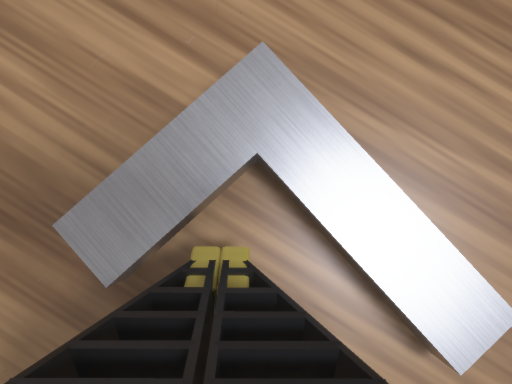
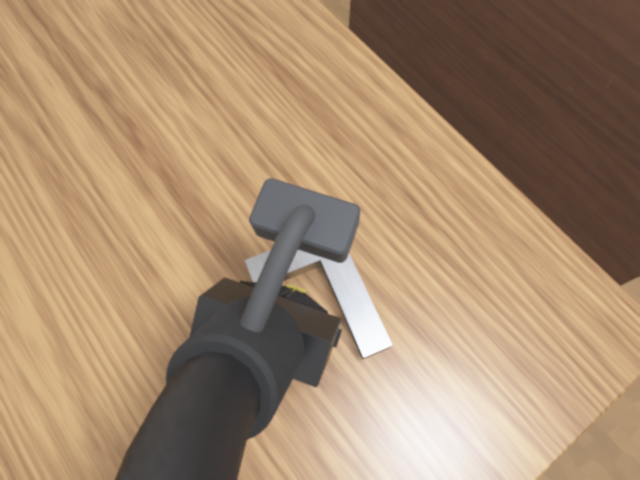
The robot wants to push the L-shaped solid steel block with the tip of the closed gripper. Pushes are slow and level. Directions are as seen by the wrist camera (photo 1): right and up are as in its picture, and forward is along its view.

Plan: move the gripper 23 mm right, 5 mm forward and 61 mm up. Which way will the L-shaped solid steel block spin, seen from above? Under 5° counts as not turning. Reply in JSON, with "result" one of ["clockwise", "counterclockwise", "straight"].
{"result": "clockwise"}
